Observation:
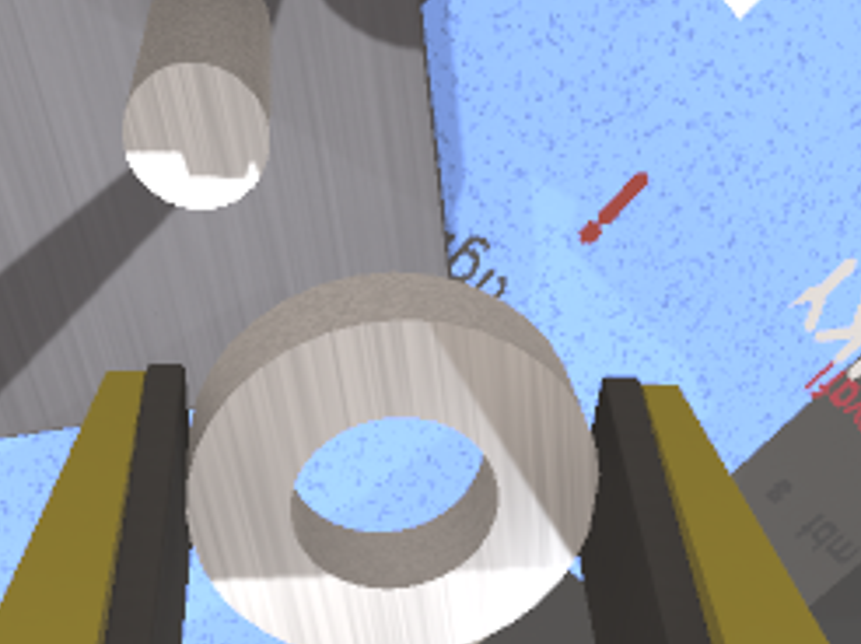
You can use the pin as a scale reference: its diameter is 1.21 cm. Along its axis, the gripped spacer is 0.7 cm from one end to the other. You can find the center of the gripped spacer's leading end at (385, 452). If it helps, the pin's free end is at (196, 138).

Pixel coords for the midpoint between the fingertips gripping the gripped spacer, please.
(389, 445)
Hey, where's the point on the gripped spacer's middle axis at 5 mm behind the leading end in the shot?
(392, 493)
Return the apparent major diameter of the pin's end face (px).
152
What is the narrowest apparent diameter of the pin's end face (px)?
141
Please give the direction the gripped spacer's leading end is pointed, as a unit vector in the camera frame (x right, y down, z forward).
[-0.10, -0.65, 0.75]
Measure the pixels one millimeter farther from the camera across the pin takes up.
12.1
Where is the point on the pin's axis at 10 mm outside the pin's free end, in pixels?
(190, 186)
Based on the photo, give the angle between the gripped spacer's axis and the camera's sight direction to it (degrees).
34
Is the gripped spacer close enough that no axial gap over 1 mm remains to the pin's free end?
no
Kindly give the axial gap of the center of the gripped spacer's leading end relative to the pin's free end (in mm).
32.1
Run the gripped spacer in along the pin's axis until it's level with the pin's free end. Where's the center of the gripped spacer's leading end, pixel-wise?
(361, 251)
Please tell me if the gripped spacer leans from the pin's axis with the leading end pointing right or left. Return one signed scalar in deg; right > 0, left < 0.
-2
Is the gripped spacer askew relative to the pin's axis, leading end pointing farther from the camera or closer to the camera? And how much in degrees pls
0°
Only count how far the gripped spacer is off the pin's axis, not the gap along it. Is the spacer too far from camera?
Yes
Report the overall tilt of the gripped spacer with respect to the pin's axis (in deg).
2
